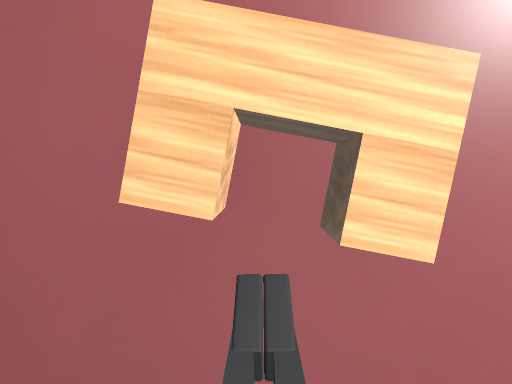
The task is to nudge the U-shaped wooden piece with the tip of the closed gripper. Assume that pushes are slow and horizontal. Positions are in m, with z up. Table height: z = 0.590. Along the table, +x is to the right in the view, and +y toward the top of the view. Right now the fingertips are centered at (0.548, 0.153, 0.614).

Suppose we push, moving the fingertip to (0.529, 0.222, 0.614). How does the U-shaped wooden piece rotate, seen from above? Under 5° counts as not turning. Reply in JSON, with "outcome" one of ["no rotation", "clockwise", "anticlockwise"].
{"outcome": "clockwise"}

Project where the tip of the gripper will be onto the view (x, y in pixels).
(198, 52)

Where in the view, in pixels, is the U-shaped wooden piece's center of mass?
(293, 124)
